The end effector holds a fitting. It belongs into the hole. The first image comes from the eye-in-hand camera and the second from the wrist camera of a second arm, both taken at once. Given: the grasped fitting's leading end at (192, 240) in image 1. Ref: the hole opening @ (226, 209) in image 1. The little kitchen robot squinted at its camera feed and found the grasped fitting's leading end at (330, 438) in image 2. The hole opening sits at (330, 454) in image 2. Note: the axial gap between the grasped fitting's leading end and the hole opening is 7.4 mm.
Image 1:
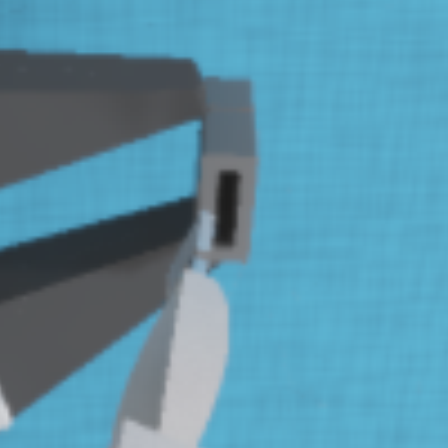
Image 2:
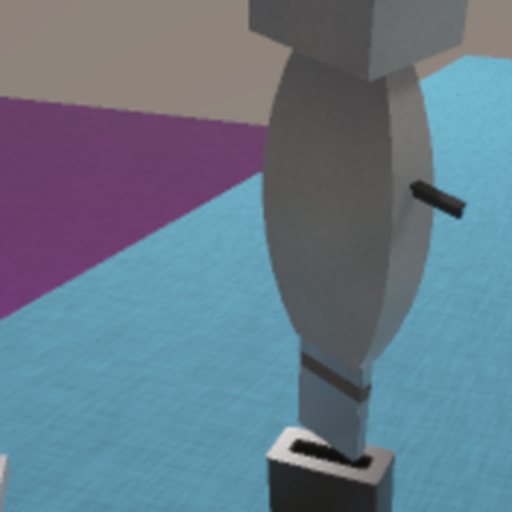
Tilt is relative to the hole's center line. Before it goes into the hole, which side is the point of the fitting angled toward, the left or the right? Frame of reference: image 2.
It's angled toward the left.
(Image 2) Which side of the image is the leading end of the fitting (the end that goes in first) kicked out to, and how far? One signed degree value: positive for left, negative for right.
3°
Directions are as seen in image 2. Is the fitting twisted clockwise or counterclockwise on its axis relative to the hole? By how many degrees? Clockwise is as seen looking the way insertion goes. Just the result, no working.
clockwise, 22 degrees
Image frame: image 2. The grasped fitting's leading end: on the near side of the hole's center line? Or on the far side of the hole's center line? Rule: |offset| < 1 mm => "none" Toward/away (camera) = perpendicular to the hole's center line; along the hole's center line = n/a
near side
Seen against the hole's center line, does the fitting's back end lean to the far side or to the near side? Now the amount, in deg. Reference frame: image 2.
near side, 6 degrees
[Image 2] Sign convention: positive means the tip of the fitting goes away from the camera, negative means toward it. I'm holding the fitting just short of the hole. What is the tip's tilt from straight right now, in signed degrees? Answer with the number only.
6
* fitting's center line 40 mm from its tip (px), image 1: (167, 395)
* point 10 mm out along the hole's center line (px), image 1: (227, 238)
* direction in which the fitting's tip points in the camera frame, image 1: [0.11, -0.61, 0.79]
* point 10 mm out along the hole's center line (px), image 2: (330, 402)
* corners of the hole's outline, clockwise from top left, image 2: (297, 440), (371, 458), (365, 468), (290, 450)
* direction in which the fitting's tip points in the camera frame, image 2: [-0.05, 0.73, 0.68]
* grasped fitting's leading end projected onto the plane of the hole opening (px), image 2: (330, 477)
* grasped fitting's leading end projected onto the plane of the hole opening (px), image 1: (192, 219)
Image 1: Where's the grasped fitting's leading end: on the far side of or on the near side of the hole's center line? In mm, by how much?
far side, 2 mm
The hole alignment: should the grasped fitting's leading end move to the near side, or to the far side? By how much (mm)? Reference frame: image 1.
near side, 2 mm
